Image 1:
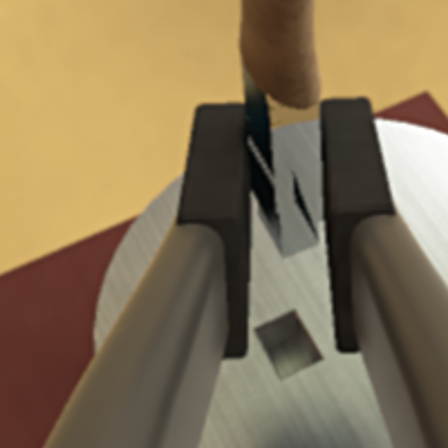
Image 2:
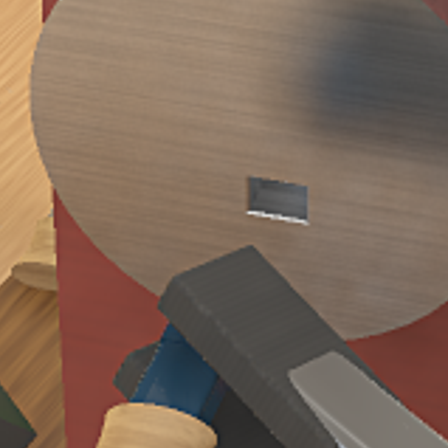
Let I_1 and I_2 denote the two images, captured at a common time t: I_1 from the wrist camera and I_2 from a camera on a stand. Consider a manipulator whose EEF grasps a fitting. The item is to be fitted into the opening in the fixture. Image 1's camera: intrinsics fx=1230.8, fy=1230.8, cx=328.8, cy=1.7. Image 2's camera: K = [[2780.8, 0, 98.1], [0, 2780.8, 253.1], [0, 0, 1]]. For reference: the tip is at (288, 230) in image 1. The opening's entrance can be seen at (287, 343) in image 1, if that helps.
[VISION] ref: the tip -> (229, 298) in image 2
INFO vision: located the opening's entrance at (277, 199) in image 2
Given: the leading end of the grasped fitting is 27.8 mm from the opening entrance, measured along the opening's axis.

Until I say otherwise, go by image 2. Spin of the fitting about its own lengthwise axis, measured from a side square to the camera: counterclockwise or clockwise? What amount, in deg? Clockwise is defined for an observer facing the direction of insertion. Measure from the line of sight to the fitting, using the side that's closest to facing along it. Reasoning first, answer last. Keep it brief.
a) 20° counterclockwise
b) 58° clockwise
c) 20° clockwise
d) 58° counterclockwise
Across its tip, its midline runs from (204, 293) to (254, 303)
Square to the camera, that would run from (206, 286) to (252, 310)
So it's rolled about 20° counterclockwise
=> a

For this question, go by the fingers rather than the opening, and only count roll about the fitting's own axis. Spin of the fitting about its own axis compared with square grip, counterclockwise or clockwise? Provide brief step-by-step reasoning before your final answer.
Across its tip, its midline runs from (204, 293) to (254, 303)
Square in the fingers, that would run from (206, 285) to (252, 311)
So it's rolled about 23° counterclockwise
=> counterclockwise

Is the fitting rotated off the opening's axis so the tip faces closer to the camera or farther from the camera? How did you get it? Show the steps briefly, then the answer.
Tip at (229, 298)
30 mm back along its center line: (165, 420)
If it were straight, that would be at (165, 428)
The difference has a component of 6.7 px closer to the camera
At about 5.17 px/mm, that's 6.7 / 5.17 = 1.3 mm
Its rear end leans asin(1.3 / 30) = 2° that way, so its tip points farther from the camera
=> farther

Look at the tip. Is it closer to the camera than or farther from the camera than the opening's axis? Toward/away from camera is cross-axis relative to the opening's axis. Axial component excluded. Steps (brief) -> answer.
Image 2: tip at (229, 298), opening at (277, 199)
Image 1: tip at (288, 230), opening at (287, 343)
Let g be the gap along the axis, d the offset away from image 2's camera, and s the offset to the right in image 2
s ≈ 0.0 mm
In image 2 it looks 16.0 mm out along the axis: 0.64 g + 0.77 d = 16.0
In image 1 it looks 2.2 mm across the axis (right is positive): -1.0 d - 0.02 s = 2.2
Solving: g = 27.6 mm, d = -2.2 mm
=> closer

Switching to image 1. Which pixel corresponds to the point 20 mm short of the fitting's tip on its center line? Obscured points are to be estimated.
(283, 131)

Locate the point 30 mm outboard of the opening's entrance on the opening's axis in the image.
(271, 223)

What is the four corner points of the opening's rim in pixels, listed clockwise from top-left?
(255, 329), (294, 311), (321, 358), (281, 377)

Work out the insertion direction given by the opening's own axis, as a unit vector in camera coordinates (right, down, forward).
[0.05, 0.73, 0.68]

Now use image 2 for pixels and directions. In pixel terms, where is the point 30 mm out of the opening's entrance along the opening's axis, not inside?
(220, 317)

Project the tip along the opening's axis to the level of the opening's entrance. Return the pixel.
(282, 189)

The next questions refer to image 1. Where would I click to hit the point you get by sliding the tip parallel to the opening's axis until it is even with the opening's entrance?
(302, 341)
